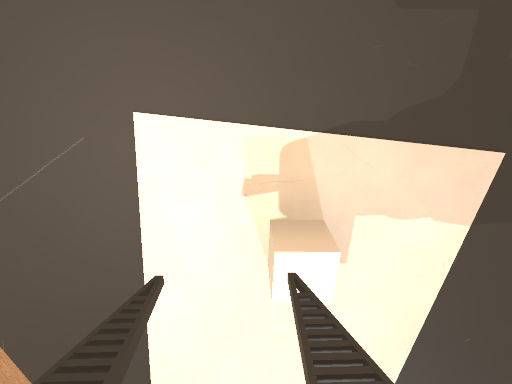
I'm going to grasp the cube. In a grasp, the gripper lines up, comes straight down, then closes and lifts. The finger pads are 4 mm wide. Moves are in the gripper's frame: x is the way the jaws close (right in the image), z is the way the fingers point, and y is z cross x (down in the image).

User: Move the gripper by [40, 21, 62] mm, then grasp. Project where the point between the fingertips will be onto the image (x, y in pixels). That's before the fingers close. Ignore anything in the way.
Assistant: [293, 239]

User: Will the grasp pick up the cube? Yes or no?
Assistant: Yes

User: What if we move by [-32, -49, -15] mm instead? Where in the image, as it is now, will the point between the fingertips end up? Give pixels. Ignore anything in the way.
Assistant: [108, 186]

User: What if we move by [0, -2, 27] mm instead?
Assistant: [230, 240]
